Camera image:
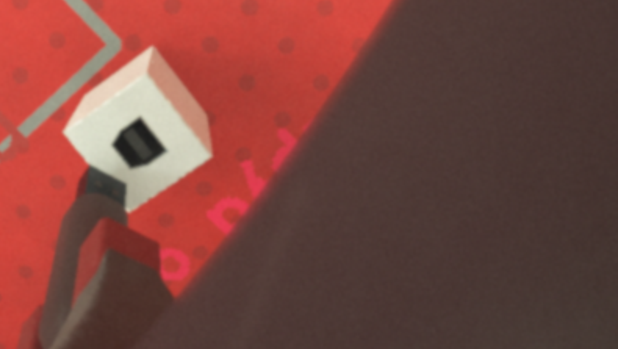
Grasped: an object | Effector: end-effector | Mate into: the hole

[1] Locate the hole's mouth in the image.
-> (137, 145)
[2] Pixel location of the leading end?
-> (98, 187)
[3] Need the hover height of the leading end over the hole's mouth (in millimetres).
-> 2
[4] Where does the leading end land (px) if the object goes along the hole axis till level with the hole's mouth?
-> (100, 183)
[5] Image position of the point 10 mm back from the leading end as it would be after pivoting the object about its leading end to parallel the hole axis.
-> (91, 208)
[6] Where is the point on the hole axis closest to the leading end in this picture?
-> (136, 149)
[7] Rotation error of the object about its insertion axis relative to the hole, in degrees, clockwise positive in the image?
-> -21.3
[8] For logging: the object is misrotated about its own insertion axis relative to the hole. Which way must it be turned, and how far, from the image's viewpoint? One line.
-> clockwise 21.3 degrees
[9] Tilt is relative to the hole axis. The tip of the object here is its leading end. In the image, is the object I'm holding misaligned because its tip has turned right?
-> No
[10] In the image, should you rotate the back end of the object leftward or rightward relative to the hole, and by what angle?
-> Leftward, 5.2°
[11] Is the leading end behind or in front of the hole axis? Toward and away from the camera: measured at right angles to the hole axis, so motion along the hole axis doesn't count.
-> Behind
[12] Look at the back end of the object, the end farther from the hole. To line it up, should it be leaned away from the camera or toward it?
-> Toward it
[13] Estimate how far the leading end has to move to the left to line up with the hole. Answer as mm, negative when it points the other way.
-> -5
